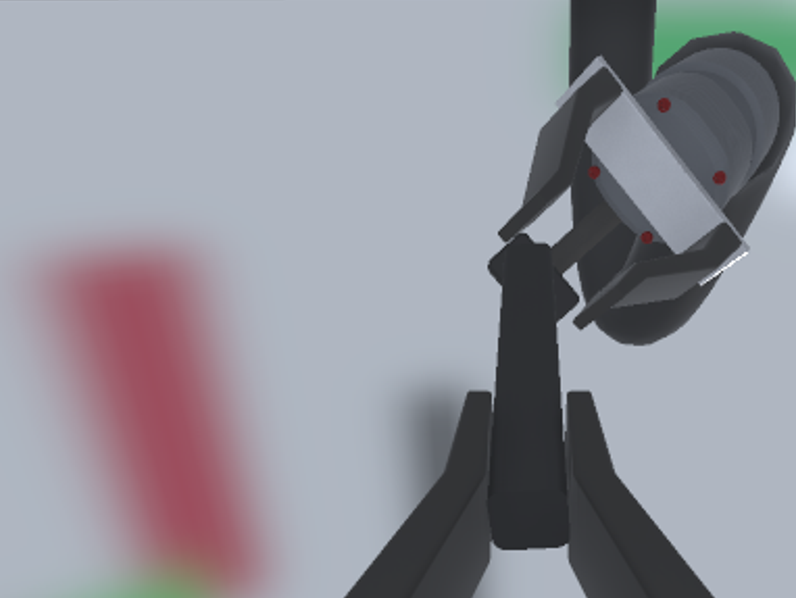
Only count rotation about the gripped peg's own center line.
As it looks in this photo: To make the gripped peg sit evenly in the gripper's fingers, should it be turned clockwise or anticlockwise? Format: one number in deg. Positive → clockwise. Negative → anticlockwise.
5
